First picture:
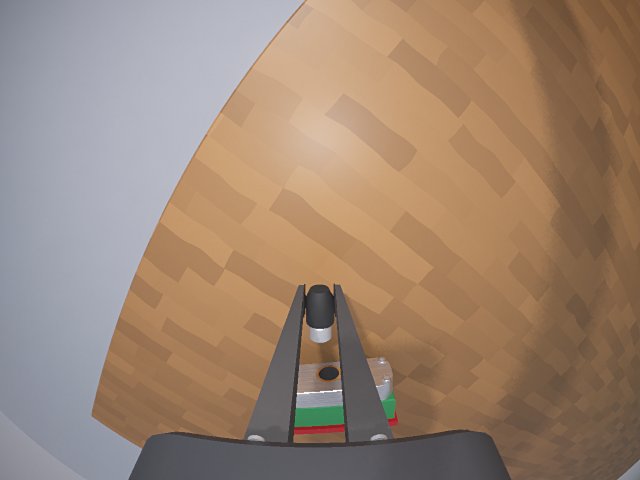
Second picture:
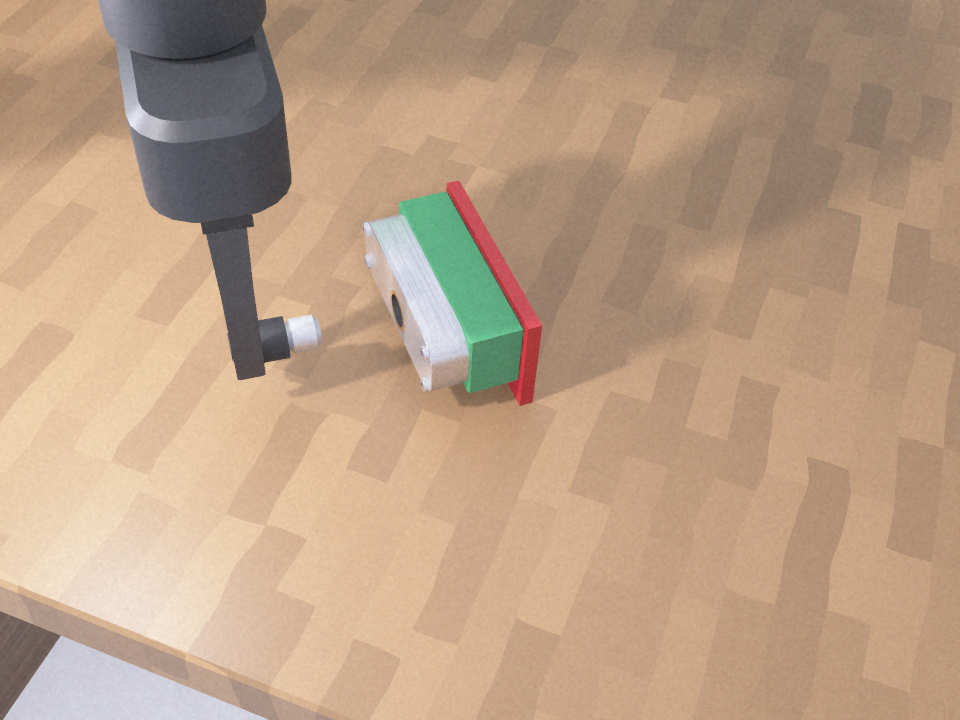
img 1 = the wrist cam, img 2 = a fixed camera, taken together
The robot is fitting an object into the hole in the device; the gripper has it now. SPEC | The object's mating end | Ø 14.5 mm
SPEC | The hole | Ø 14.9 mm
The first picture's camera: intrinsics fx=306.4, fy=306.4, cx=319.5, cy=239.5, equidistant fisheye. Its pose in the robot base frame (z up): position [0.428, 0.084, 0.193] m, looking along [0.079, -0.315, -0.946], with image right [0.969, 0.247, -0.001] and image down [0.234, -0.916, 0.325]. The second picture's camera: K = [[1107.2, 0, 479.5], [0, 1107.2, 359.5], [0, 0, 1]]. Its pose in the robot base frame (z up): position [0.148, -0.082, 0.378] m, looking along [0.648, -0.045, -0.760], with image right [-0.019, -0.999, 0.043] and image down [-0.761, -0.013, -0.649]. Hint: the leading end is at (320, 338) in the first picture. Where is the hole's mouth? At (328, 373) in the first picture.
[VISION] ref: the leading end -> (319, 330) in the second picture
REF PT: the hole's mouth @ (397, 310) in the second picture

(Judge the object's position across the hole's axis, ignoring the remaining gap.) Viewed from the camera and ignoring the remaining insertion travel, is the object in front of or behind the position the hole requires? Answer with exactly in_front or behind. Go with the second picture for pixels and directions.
in_front
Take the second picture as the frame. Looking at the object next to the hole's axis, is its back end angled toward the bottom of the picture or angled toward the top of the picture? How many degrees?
4° up
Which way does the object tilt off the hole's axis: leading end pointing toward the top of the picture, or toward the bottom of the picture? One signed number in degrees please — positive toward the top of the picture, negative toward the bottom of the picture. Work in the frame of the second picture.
-4
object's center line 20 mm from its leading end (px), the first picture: (319, 313)
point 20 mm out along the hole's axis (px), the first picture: (326, 352)
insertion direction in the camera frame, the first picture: [0.11, 0.94, 0.32]
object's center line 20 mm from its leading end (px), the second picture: (271, 339)
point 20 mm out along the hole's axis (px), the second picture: (352, 322)
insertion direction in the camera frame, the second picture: [0.93, -0.25, 0.27]
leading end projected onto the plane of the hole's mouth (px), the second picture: (398, 310)
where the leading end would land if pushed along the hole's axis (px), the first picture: (325, 375)
